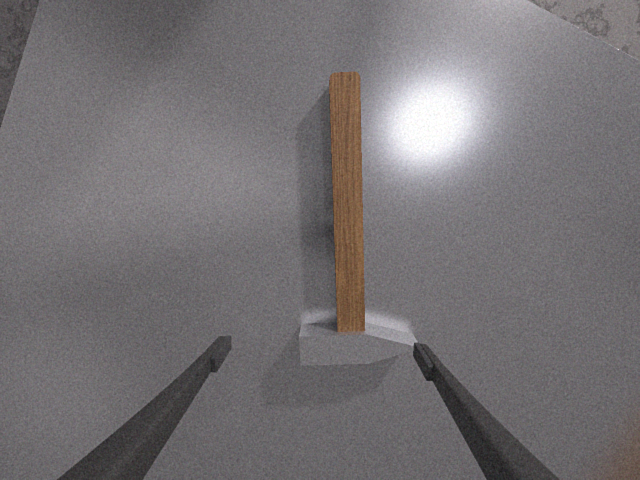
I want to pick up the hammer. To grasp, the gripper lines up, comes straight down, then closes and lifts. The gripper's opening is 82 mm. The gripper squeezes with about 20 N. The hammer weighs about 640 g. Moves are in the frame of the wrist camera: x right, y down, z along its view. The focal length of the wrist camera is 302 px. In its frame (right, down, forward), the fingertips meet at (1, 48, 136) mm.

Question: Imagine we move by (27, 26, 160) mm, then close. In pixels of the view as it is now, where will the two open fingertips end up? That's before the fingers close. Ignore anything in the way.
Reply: (306, 313) and (389, 316)

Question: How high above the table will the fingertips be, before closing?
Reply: 6 mm

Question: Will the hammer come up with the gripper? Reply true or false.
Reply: true

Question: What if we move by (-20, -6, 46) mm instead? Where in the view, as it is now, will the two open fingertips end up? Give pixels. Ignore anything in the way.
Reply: (220, 307) and (355, 311)

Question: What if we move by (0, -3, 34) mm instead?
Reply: (249, 315) and (394, 321)

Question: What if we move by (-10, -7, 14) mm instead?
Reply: (219, 319) and (383, 325)

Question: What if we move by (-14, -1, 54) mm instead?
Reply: (235, 310) and (364, 315)
